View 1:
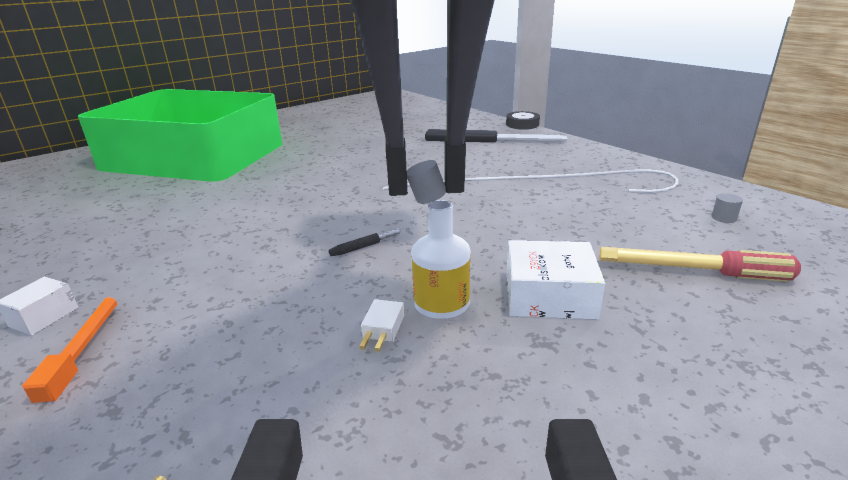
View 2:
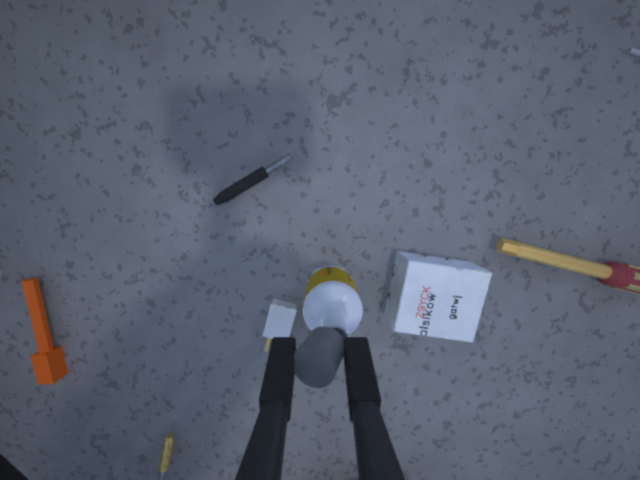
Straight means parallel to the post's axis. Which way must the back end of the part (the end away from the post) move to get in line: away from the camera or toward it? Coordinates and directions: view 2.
Away from the camera
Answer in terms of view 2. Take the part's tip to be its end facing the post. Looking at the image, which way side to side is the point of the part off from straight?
Right
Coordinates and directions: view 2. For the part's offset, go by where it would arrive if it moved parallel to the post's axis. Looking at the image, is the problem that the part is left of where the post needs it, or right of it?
It's left of it.
